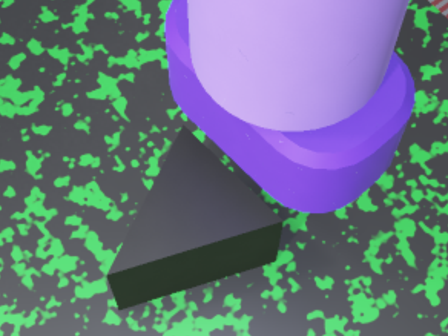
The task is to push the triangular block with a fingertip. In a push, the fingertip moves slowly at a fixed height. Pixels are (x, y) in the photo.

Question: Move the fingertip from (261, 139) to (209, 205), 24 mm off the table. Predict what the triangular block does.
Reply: It slides along with almost no turn.
